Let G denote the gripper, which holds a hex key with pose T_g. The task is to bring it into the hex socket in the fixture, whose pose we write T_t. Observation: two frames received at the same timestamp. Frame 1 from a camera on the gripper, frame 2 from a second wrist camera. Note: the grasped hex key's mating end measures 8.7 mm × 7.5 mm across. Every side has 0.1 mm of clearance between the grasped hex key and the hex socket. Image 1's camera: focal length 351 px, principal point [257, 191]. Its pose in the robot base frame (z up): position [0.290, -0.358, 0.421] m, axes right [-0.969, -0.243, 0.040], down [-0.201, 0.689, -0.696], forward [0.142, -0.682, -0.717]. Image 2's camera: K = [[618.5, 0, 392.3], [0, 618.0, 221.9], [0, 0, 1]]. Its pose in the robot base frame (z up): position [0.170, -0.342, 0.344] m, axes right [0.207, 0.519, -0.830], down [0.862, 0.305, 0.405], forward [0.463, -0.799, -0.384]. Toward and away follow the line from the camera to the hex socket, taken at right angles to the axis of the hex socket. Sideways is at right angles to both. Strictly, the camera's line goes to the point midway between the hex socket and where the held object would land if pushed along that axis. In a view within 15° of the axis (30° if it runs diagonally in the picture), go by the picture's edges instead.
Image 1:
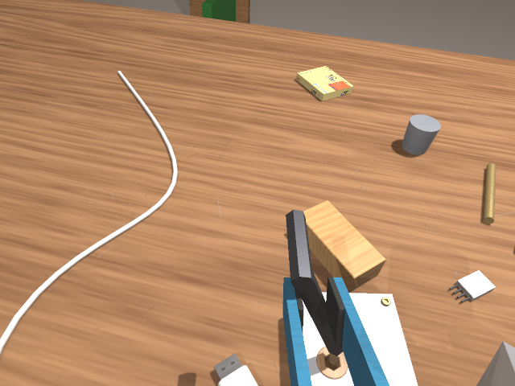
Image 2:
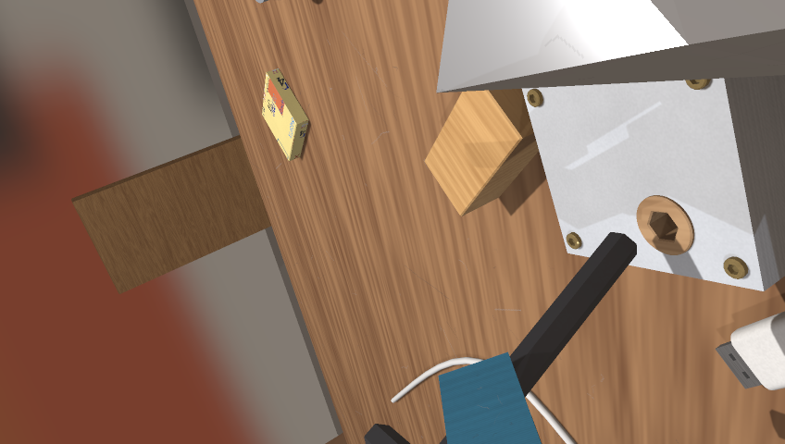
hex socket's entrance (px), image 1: [332, 361]
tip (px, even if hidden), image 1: [335, 347]
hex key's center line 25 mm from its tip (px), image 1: [327, 328]
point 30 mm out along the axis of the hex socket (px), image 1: [344, 339]
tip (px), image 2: [624, 241]
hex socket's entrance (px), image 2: [662, 226]
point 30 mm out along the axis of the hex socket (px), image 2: [579, 277]
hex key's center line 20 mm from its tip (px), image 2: [579, 299]
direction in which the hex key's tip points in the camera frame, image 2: [0.66, -0.70, 0.26]
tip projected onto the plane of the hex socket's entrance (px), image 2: [652, 224]
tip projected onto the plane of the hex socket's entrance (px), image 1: [331, 355]
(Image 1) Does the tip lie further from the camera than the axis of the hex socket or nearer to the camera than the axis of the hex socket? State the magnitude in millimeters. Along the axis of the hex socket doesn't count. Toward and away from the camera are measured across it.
2.7 mm further
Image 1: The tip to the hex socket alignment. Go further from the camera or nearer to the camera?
nearer
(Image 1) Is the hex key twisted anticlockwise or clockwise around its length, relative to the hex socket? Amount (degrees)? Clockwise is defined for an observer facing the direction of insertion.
0.5° anticlockwise
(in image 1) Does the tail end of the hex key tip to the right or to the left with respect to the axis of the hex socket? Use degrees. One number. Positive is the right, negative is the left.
-17.0
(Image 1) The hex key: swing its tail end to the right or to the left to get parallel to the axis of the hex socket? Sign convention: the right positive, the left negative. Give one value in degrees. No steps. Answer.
17.0
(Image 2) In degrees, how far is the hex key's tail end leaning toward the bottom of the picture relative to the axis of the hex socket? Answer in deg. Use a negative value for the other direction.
17.7
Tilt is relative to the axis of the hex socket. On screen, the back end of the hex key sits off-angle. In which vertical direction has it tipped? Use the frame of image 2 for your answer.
Down
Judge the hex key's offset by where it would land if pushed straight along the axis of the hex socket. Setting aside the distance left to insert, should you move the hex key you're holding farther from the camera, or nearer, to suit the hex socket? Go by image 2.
Nearer
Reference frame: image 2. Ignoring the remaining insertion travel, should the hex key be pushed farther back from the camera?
No.
